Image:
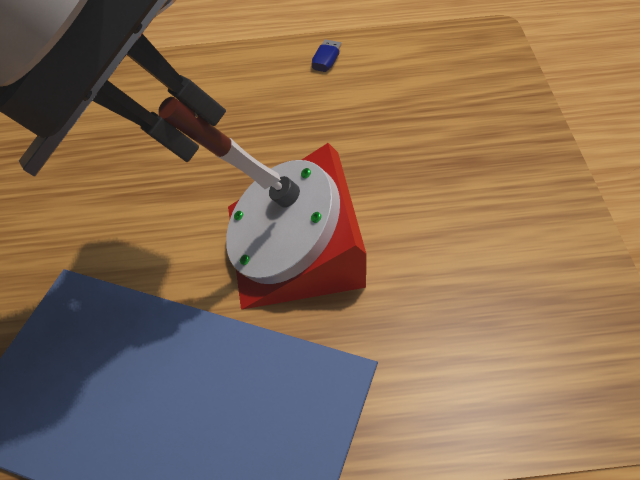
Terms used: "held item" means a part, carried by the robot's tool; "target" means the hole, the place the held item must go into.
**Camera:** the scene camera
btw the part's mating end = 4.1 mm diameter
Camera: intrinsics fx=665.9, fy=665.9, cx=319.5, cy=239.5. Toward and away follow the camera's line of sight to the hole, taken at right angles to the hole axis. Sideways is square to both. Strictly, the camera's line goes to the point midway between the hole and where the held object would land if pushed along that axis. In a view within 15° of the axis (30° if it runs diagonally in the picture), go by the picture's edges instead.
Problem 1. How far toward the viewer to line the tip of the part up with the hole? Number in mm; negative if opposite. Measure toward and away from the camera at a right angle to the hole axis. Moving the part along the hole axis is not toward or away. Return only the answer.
-8
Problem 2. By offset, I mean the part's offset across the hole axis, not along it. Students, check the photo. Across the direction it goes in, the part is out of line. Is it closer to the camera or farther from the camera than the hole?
Closer
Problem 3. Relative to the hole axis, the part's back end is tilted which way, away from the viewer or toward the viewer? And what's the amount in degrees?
Toward, 8°
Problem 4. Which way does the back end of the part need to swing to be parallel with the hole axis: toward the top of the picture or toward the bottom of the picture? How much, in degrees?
Up, 2°
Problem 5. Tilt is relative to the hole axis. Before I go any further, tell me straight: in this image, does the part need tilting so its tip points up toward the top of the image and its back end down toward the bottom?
No
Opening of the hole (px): (279, 187)
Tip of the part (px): (280, 187)
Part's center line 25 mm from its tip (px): (254, 168)
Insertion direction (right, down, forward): [0.56, 0.43, 0.71]
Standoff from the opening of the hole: 7 mm
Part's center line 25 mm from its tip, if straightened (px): (251, 164)
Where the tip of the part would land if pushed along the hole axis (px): (287, 193)
